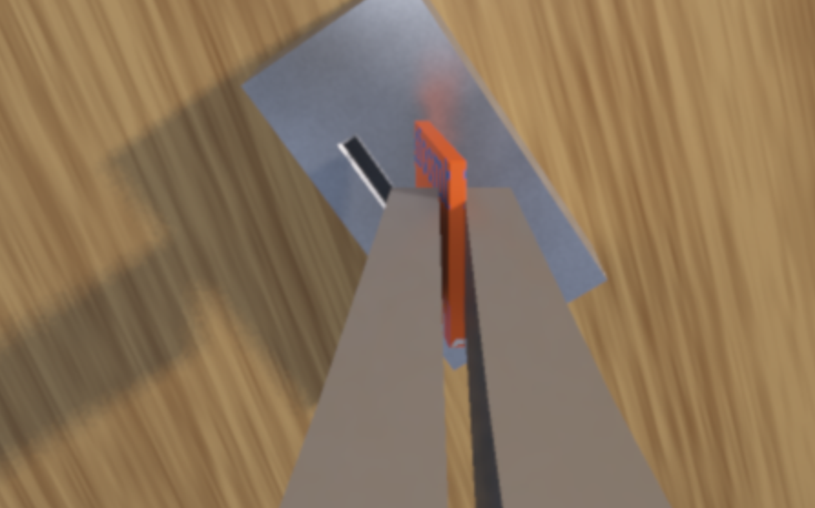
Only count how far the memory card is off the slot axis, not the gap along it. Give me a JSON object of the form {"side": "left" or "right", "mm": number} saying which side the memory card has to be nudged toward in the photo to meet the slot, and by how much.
{"side": "left", "mm": 4.7}
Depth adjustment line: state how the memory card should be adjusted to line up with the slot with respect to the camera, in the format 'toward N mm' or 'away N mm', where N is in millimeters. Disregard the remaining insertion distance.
away 3.8 mm
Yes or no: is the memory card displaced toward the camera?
Yes
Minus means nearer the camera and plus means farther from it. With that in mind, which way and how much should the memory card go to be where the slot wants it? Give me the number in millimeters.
+3.8 mm
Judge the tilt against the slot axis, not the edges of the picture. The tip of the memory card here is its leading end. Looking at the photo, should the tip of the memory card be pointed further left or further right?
It should be pointed further right.
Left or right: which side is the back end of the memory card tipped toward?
Right
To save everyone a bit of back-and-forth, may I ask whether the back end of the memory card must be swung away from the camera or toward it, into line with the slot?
Away
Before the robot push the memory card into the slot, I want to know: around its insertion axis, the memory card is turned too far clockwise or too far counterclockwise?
Too far clockwise
